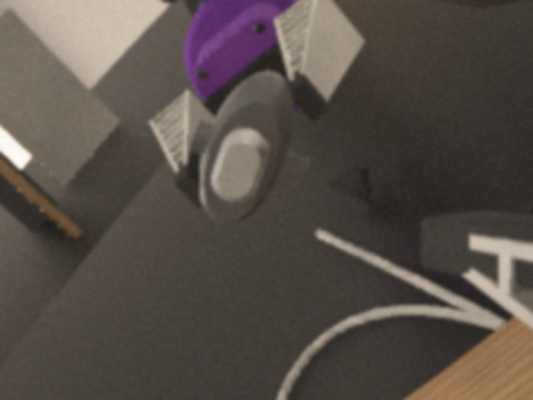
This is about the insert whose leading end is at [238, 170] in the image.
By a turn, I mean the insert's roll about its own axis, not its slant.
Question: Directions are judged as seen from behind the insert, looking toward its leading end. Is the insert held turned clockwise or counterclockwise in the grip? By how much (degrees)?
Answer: 31° clockwise

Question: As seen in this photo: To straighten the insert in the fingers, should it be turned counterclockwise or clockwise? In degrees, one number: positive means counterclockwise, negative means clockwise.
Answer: -31

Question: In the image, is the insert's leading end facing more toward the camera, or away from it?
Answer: toward

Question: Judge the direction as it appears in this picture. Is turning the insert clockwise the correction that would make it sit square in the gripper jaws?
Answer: yes
